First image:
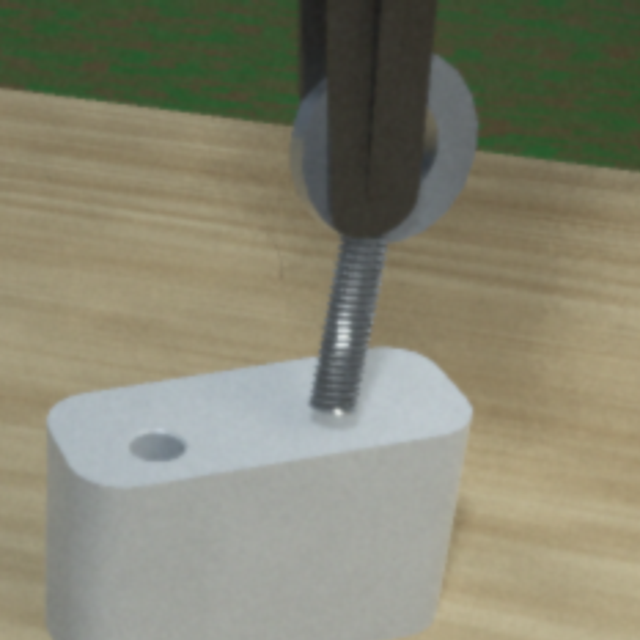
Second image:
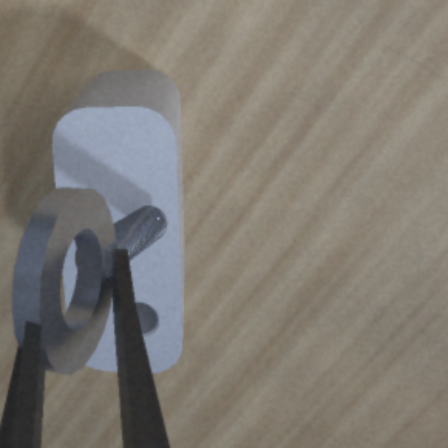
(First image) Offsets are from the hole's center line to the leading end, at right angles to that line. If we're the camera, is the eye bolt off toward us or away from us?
away from us

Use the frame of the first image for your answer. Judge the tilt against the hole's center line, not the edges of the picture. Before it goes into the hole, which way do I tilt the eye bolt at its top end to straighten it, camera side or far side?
Camera side

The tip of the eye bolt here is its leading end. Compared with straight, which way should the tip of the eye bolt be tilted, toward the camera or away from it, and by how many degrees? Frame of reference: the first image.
Away from the camera, 18°

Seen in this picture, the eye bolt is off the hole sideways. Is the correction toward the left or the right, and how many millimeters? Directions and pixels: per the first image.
Toward the left, 27 mm

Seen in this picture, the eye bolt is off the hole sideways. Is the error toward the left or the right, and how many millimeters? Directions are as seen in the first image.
Toward the right, 27 mm

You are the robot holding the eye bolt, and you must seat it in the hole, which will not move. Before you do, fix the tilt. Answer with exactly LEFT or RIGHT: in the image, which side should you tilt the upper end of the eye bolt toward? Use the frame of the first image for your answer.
LEFT
